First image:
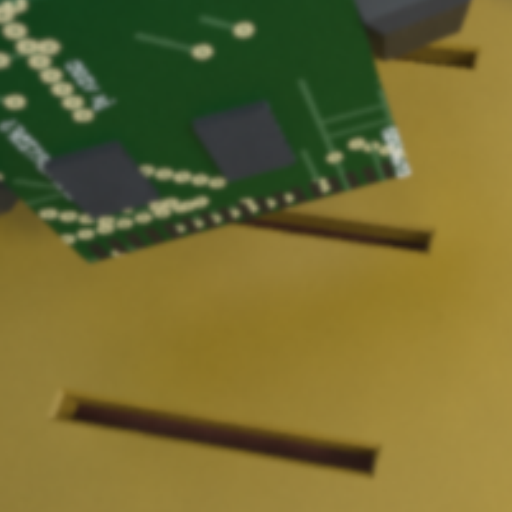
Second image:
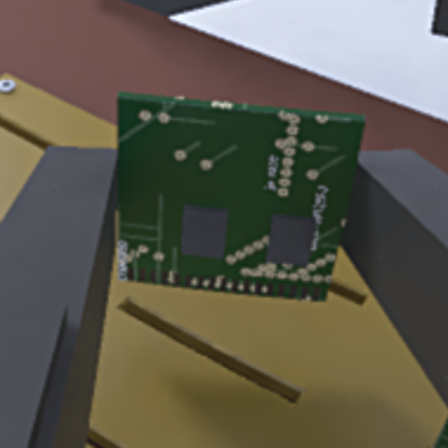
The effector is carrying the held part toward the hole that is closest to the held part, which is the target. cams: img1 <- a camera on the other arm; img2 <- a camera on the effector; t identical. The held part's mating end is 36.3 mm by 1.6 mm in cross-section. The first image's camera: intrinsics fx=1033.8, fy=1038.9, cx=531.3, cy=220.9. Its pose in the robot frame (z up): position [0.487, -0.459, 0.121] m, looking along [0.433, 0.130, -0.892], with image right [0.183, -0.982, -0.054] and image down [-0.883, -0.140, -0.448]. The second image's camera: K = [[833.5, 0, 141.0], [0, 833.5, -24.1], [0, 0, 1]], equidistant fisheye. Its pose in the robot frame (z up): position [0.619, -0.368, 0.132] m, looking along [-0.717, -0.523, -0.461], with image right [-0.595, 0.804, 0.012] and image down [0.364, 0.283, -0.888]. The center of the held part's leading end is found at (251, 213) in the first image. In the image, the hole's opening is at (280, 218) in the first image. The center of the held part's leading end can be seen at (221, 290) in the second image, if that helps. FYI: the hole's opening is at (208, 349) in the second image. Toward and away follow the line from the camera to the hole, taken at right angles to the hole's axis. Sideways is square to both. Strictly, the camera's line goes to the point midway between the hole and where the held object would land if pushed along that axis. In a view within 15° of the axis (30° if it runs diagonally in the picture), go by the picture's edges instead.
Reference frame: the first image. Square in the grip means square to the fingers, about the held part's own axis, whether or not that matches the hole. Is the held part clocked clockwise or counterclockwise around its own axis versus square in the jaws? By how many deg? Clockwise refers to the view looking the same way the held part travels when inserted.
Clockwise, 8°

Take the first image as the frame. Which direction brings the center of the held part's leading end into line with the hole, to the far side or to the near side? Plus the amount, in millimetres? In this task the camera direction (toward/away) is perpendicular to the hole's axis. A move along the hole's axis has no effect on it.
Far side, 4.3 mm

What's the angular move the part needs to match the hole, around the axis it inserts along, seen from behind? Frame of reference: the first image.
27 degrees clockwise

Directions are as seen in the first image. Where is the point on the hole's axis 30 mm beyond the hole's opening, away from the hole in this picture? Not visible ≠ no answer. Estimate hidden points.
(197, 78)

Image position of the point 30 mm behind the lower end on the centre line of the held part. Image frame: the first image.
(146, 51)

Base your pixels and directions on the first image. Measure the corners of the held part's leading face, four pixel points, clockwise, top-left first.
(88, 252), (407, 162), (410, 174), (89, 265)

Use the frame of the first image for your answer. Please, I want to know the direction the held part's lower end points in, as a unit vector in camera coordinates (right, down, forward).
[0.05, 0.45, 0.89]

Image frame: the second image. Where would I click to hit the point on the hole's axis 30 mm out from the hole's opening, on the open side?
(220, 233)

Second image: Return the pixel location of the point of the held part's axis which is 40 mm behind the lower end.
(241, 106)

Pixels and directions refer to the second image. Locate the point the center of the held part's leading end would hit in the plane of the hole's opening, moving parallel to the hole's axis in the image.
(217, 329)

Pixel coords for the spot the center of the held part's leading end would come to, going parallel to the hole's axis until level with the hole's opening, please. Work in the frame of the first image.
(278, 255)

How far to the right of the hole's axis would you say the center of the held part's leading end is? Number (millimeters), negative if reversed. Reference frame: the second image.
1.2

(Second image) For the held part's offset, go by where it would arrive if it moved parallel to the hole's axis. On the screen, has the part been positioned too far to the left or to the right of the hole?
It has been positioned too far to the right.

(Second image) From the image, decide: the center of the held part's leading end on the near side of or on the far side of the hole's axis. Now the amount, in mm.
Far side, 4.8 mm

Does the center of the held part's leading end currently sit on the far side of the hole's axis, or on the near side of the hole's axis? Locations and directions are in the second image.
Far side
